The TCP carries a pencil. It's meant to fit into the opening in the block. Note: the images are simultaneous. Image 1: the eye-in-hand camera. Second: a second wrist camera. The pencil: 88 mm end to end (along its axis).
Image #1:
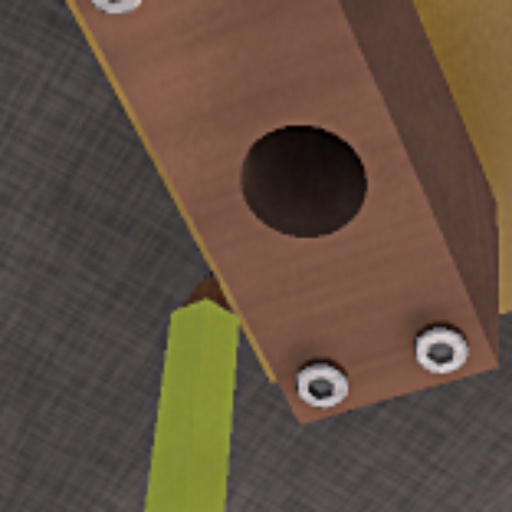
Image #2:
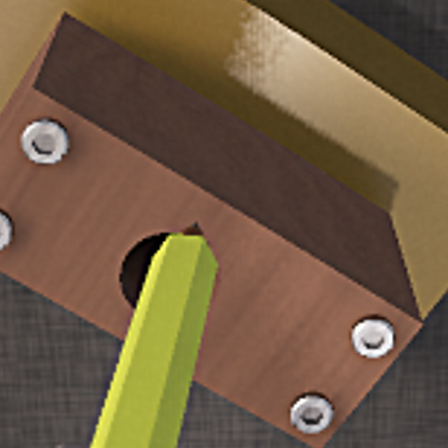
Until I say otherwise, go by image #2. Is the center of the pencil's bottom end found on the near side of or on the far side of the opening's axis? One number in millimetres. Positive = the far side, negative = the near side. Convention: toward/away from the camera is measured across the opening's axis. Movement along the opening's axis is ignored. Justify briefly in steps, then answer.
Image #2: leading end at [195, 225], opening at [169, 278]
Image #1: leading end at [210, 273], opening at [303, 182]
Let g be the gap along the axis, d the offset away from image #2's camera, and s the offset to the right in image #2
s ≈ 3.2 mm
In image #2 it looks -7.4 mm out along the axis: 0.44 g + 0.9 d - 0.02 s = -7.4
In image #1 it looks 12.4 mm out along the axis: 0.47 g - 0.8 d - 0.37 s = 12.4
Solving: g = 8.2 mm, d = -12.2 mm
=> -12.2

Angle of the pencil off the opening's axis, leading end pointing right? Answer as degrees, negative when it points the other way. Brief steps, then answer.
Leading end at [195, 225]
50 mm back along its center line: [140, 423]
If it were straight, that would be at [189, 421]
The difference has a component of 49.7 px left
At about 9.71 px/mm, that's 49.7 / 9.71 = 5.1 mm
Its rear end leans asin(5.1 / 50) = 6° that way, so its leading end points right
=> 6

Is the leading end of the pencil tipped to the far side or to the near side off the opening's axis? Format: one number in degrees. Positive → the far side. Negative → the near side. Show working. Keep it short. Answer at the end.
Leading end at [195, 225]
50 mm back along its center line: [140, 423]
If it were straight, that would be at [189, 421]
The difference has a component of 6.3 px to the far side
At about 8.22 px/mm, that's 6.3 / 8.22 = 0.8 mm
Its rear end leans asin(0.8 / 50) = 1° that way, so its leading end points to the near side
=> -1
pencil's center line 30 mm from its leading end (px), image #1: [192, 443]
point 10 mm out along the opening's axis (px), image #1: [293, 224]
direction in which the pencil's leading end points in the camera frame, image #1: [0.02, -0.71, 0.70]
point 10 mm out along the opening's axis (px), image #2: [167, 310]
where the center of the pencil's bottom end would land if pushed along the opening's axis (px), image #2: [196, 202]
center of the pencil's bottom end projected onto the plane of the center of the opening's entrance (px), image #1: [221, 238]

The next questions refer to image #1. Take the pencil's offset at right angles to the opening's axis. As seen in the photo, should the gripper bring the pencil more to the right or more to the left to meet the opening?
It should bring it more to the right.

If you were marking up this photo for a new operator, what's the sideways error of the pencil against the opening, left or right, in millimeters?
Left, 7.6 mm
